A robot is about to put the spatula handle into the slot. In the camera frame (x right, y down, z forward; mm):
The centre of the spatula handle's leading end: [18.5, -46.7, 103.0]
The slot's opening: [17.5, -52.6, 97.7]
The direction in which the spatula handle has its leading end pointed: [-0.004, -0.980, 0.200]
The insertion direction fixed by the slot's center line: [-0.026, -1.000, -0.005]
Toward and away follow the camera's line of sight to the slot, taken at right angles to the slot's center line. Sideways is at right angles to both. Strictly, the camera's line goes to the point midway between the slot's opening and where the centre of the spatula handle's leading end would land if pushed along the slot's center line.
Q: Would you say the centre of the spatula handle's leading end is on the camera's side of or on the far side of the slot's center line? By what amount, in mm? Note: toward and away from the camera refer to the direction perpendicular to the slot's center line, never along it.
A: far side, 5.3 mm
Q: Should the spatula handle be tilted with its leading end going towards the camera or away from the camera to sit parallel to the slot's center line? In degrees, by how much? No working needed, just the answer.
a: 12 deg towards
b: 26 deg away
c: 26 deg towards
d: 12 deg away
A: a
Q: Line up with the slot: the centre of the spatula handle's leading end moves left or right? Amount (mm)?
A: right, 0.2 mm
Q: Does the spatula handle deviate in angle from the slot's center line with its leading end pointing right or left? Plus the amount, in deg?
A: left, 1 deg
